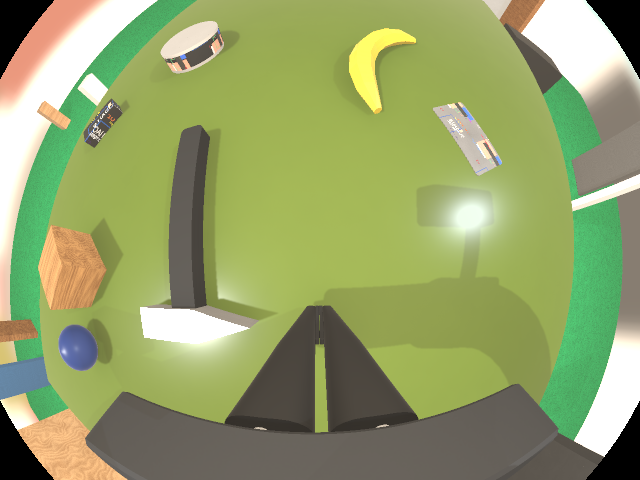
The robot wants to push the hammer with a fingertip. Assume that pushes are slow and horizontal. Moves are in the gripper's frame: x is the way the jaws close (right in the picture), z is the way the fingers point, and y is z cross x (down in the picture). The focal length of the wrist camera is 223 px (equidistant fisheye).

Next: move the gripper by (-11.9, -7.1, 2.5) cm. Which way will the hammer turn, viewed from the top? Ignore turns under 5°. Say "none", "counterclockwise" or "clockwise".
counterclockwise

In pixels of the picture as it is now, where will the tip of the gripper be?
(177, 211)

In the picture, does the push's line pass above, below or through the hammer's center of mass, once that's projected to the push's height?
Above it
